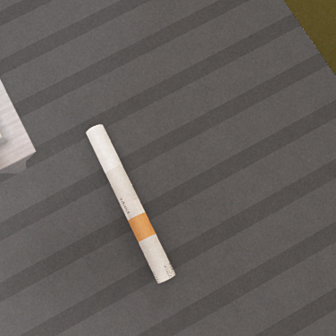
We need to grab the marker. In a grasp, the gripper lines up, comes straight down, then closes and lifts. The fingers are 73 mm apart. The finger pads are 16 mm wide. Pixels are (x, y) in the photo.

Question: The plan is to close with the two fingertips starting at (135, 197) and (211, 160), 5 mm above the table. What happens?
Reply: A finger hits the marker on the way in.
